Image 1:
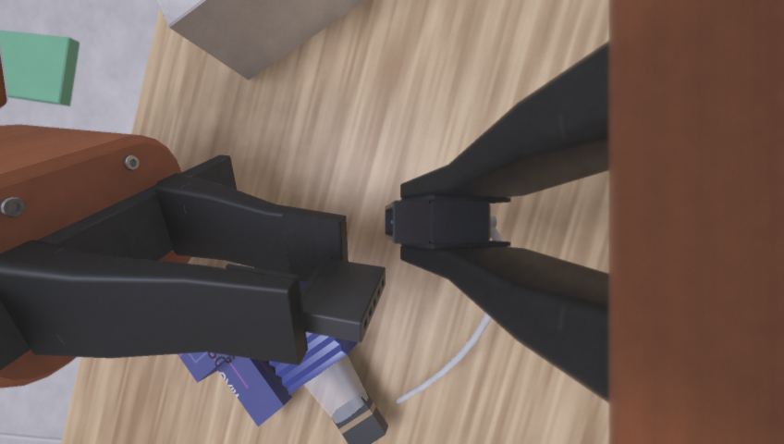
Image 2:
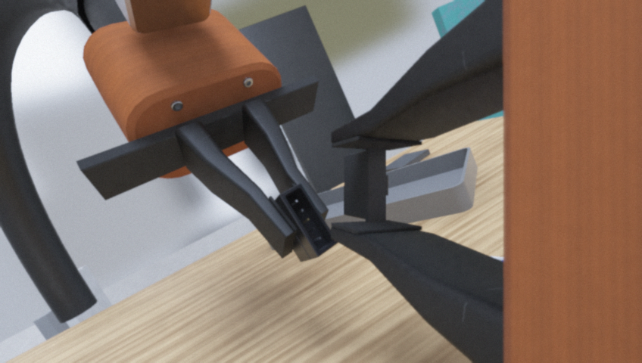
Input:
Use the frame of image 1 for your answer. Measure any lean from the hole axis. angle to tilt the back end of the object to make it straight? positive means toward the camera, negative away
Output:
+16°

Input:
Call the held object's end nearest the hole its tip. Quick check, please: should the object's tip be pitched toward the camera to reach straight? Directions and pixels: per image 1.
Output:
No

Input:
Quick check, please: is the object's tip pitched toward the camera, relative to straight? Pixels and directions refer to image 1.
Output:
Yes

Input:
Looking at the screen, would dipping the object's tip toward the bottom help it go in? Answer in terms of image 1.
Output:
No

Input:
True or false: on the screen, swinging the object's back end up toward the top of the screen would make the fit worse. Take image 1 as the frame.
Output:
True

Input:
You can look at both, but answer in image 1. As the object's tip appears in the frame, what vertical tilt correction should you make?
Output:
Tip tilted up

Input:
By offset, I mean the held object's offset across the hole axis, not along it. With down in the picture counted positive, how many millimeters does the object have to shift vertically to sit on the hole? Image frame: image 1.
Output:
-21.4 mm

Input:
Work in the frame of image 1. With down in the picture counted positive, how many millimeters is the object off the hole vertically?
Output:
21.4 mm

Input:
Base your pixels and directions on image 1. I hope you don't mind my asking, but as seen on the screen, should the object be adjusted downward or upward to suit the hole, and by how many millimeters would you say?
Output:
Upward, 21.4 mm
